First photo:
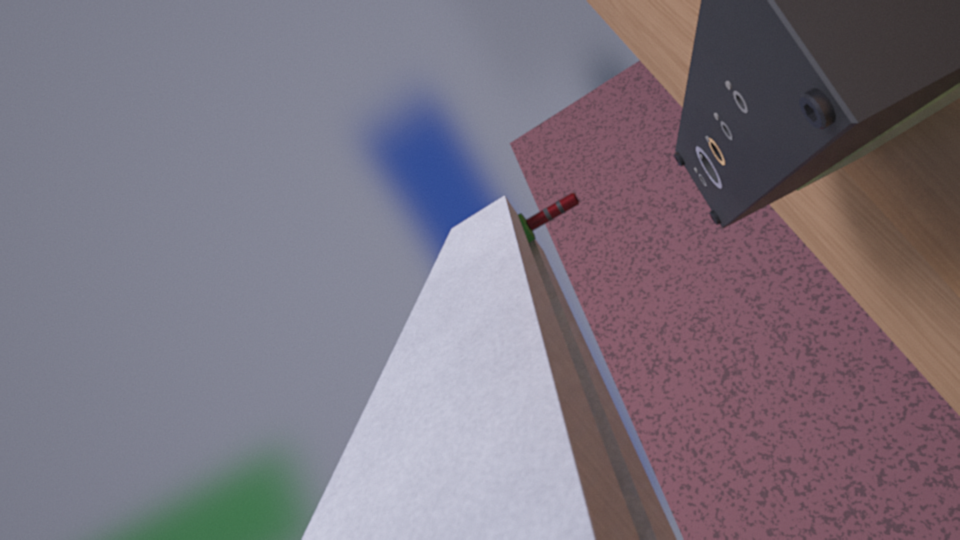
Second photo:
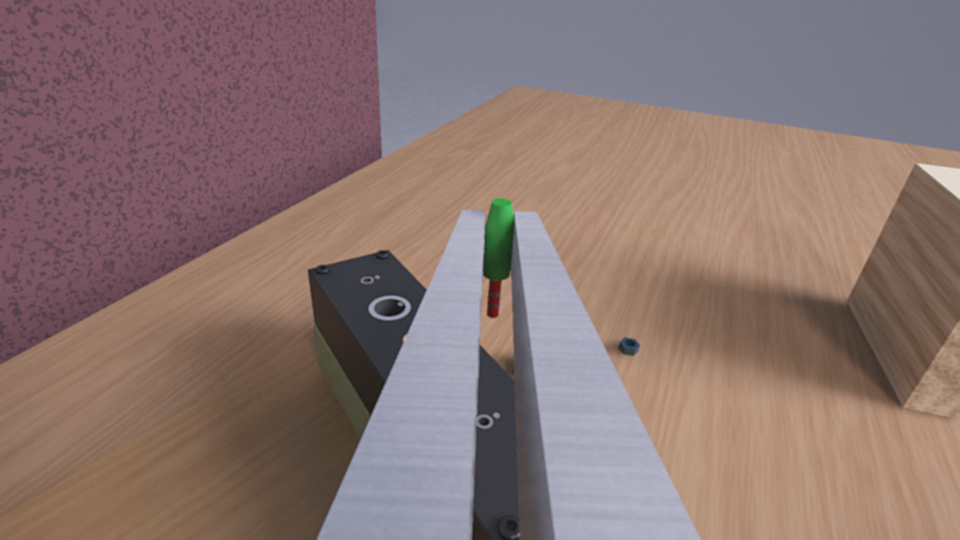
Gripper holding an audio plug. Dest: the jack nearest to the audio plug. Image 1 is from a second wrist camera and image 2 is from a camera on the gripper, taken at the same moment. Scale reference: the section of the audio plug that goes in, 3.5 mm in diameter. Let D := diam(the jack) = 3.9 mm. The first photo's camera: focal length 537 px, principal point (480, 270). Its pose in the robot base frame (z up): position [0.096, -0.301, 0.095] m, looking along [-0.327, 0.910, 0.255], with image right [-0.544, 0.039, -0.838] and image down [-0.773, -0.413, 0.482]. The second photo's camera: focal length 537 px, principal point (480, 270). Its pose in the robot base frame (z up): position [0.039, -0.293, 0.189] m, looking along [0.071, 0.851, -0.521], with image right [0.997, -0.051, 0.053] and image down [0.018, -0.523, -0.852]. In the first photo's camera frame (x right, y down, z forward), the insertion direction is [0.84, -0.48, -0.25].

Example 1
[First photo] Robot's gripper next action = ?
It's lined up and straight, so guide it straight in.
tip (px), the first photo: (577, 197)
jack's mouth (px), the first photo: (740, 101)
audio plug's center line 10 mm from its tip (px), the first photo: (541, 217)
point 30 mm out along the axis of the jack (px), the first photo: (620, 172)
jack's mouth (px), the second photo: (484, 421)
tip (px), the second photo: (492, 316)
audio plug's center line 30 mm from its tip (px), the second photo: (500, 218)
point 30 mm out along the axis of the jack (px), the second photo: (489, 348)
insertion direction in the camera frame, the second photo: [-0.05, 0.85, 0.52]
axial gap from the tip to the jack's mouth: 41.6 mm
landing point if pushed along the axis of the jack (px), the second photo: (484, 421)
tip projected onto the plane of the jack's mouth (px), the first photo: (740, 102)

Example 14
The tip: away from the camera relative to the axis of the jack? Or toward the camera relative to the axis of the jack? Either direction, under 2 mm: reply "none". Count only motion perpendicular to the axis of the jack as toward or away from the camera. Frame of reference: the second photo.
none
